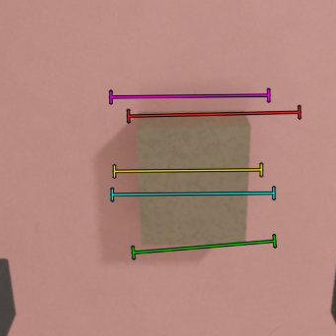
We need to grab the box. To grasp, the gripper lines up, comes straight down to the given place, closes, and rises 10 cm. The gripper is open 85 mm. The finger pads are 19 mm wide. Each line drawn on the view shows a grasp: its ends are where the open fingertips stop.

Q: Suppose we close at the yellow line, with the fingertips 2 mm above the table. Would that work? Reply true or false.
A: true
